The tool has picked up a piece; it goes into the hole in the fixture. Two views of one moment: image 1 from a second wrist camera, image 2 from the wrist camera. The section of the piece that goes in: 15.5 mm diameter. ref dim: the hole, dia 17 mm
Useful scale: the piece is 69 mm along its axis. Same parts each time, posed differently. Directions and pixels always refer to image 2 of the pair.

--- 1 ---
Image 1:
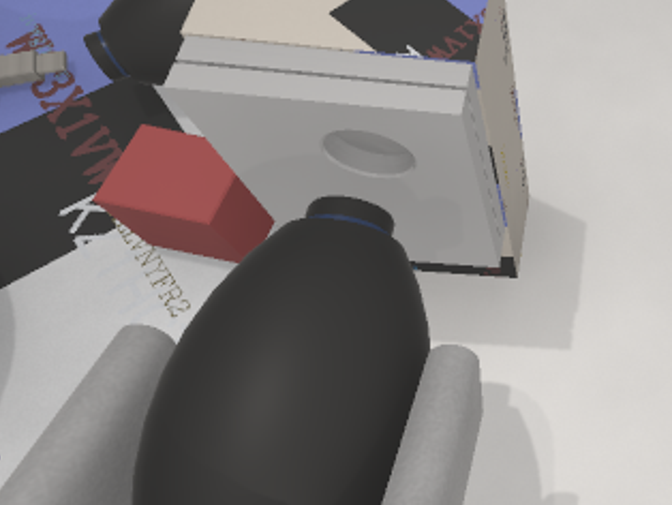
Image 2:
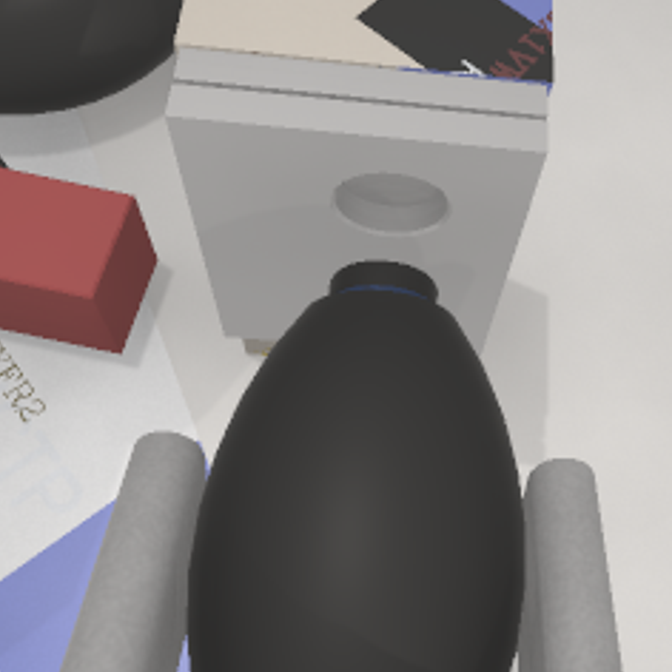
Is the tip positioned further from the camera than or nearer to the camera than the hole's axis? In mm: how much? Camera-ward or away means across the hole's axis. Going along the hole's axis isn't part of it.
0.0 mm
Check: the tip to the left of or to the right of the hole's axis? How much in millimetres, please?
0.0 mm
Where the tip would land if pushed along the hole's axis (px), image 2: (390, 206)

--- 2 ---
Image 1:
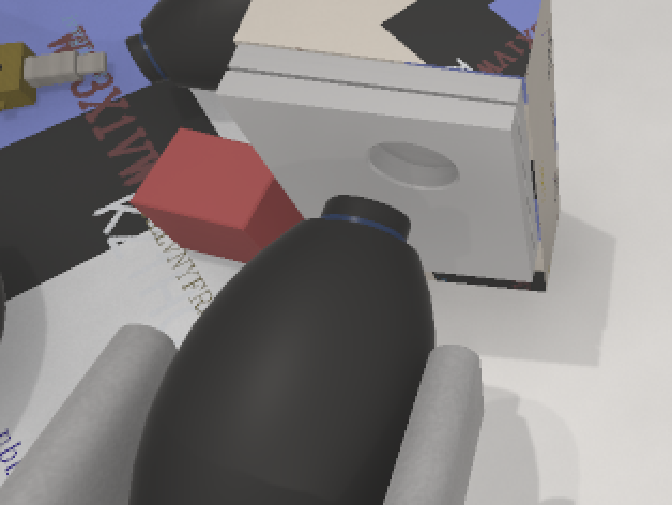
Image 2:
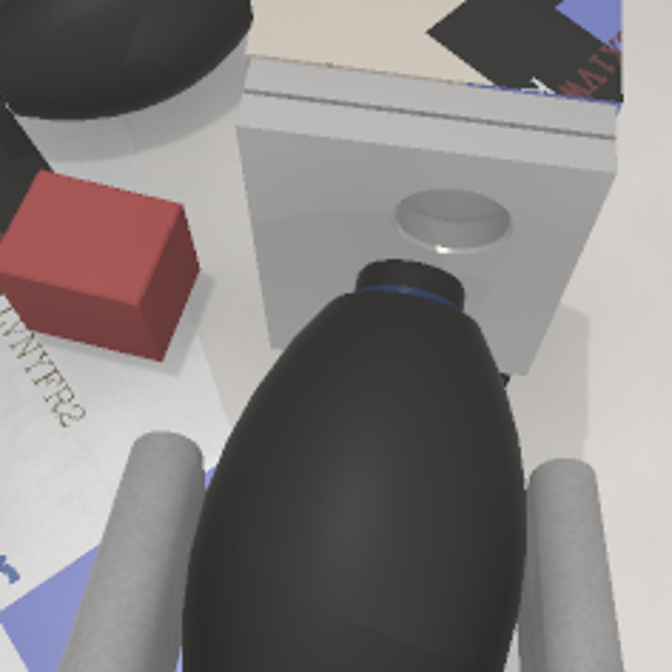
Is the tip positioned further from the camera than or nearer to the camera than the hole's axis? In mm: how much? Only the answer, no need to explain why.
1.4 mm nearer
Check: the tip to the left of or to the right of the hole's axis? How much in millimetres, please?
5.0 mm left
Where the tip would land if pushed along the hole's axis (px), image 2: (419, 214)

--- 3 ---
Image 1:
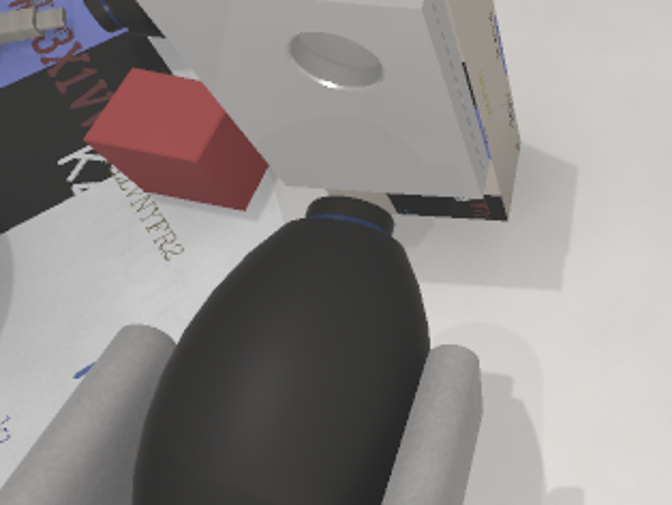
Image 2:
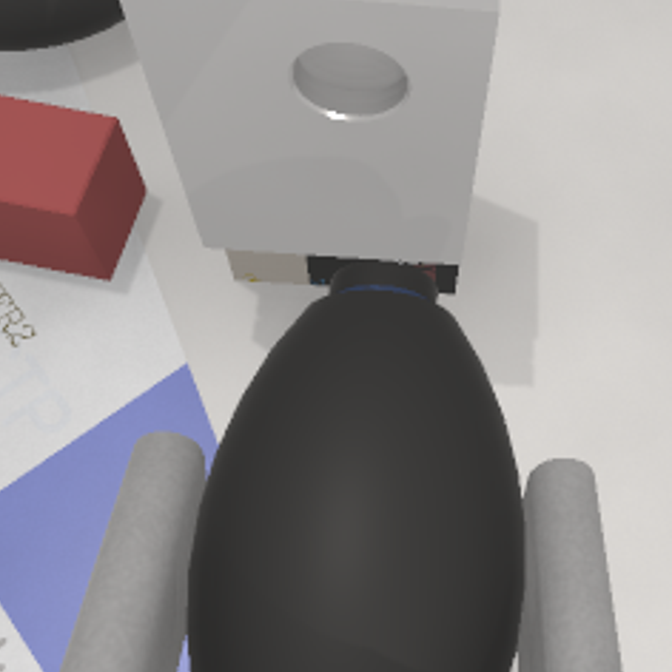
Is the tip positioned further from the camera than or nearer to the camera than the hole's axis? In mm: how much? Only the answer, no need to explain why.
8.4 mm further
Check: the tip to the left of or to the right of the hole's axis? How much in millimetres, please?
7.8 mm right
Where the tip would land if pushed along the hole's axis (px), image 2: (397, 123)

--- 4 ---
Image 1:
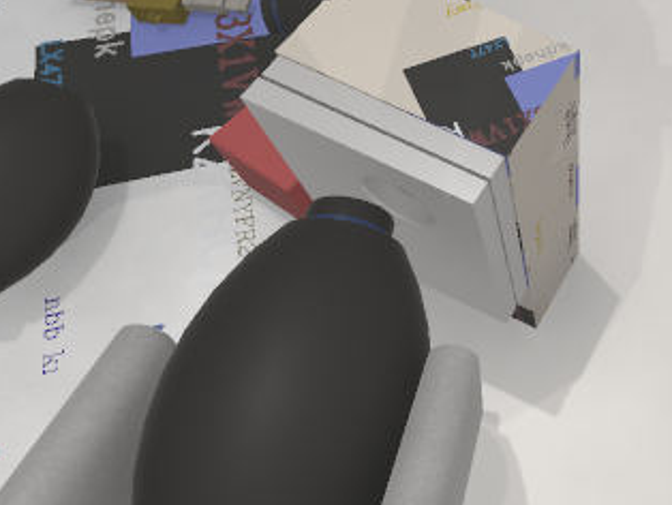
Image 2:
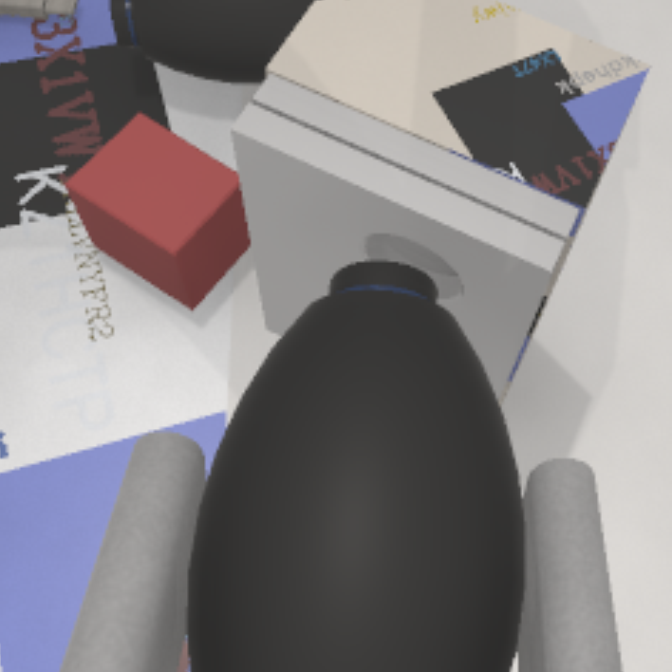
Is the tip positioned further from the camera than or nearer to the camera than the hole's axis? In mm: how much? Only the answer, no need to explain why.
11.0 mm nearer
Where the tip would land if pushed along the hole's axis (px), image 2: (413, 233)
